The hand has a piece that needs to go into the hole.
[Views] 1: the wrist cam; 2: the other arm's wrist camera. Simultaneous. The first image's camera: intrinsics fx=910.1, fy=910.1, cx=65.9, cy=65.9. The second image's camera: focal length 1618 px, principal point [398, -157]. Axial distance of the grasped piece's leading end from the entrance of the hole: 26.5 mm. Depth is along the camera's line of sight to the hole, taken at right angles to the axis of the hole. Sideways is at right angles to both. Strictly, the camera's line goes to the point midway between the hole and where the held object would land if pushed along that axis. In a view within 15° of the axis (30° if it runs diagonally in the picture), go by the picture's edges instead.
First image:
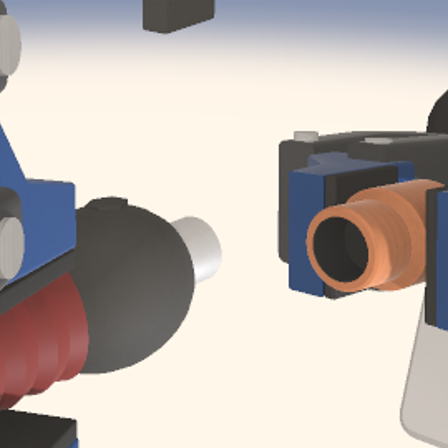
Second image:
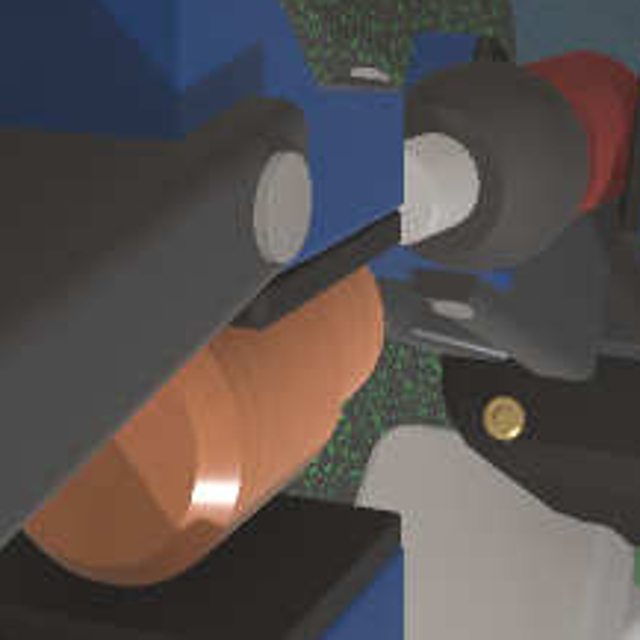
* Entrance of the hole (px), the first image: [339, 249]
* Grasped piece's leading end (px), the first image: [198, 246]
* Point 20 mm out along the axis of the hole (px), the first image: [243, 273]
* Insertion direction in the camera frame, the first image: [0.79, -0.03, 0.62]
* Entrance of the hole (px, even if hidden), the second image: [298, 312]
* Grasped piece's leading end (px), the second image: [393, 196]
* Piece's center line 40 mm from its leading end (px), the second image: [587, 125]
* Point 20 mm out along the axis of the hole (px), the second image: [412, 239]
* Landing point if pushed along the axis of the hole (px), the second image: [240, 281]
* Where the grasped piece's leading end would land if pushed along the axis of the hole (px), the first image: [330, 218]

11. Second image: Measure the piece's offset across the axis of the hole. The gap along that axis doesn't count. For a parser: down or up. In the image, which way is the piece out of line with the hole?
up

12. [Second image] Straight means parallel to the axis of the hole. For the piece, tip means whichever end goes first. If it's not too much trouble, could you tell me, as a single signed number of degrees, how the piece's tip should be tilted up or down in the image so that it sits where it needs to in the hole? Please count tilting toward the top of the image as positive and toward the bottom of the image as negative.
-5°

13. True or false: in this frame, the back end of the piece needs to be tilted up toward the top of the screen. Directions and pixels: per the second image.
True

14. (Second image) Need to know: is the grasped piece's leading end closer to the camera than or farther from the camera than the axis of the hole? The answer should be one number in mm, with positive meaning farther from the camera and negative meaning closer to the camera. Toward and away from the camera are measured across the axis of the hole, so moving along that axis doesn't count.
+3

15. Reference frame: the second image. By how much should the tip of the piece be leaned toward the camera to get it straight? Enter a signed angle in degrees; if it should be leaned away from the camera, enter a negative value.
6°

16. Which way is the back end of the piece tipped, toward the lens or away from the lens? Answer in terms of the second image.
Toward the lens

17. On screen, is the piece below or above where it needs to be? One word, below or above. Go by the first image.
above

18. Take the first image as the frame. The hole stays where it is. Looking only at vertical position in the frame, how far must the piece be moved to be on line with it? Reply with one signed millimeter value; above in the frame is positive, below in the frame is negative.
-4 mm
